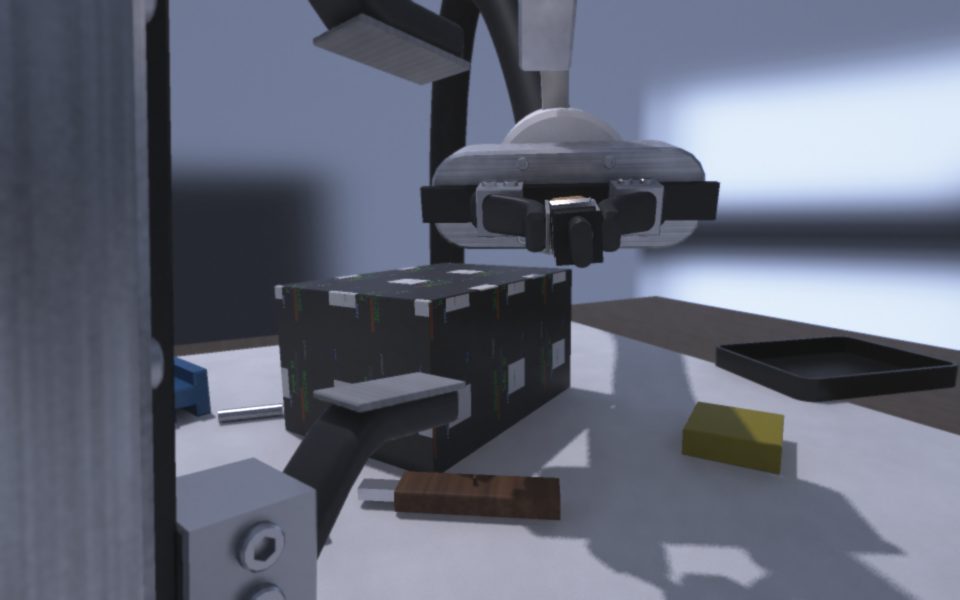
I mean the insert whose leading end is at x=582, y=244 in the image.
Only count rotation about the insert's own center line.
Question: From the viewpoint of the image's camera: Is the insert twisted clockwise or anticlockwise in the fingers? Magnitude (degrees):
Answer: 4° anticlockwise
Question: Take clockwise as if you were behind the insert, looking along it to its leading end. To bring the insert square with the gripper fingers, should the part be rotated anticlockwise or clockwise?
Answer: Anticlockwise
